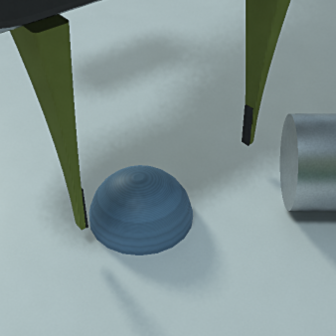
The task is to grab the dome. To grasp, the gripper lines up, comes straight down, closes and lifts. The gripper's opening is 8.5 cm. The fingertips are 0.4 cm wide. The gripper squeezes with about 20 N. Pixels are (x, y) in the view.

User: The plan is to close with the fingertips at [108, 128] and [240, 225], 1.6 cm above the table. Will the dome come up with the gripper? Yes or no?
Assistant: No
